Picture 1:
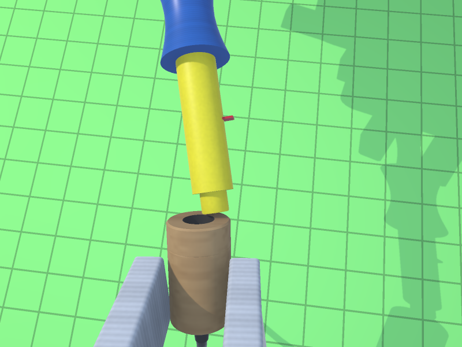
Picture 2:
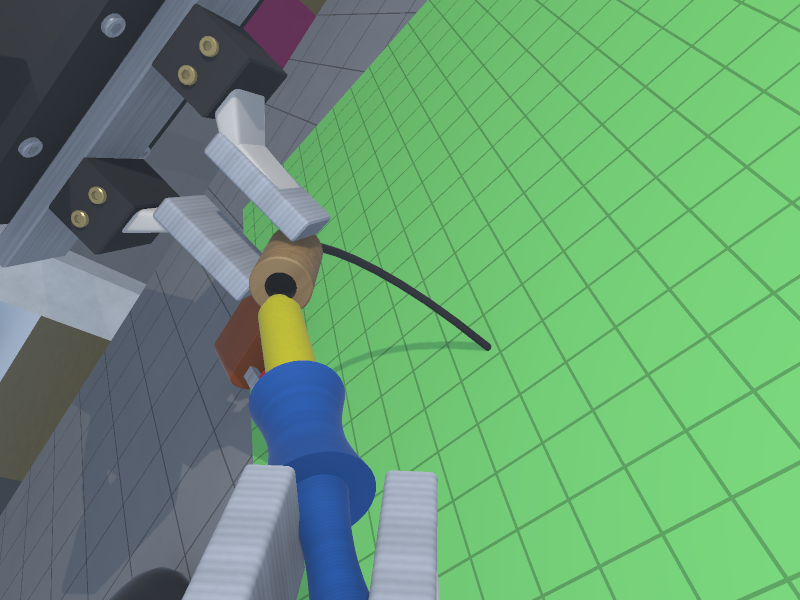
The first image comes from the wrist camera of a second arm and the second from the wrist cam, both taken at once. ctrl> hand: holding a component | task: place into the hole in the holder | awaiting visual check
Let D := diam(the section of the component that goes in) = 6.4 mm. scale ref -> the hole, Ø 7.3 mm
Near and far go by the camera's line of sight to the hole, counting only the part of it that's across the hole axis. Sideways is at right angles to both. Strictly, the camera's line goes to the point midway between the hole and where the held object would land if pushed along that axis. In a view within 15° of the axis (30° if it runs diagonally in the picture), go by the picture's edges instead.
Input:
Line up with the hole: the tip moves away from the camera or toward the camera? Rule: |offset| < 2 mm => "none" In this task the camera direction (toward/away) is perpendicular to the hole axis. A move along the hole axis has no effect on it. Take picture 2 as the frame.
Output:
Toward
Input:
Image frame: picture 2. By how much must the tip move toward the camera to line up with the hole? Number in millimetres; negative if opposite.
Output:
4.3
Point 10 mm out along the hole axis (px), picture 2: [272, 305]
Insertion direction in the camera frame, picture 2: [-0.03, -0.42, 0.91]
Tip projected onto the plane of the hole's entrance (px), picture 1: [215, 216]
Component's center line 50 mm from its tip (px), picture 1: [188, 7]
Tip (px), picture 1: [215, 212]
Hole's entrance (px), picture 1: [198, 219]
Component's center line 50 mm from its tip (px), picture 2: [309, 453]
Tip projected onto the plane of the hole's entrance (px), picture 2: [278, 304]
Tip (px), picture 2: [278, 306]
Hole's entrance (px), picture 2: [280, 287]
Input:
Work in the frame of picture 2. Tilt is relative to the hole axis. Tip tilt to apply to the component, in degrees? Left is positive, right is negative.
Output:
-14°
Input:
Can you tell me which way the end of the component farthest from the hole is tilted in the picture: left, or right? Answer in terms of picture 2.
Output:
Right
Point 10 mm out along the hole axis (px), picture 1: [197, 175]
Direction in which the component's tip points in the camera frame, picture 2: [-0.28, -0.45, 0.85]
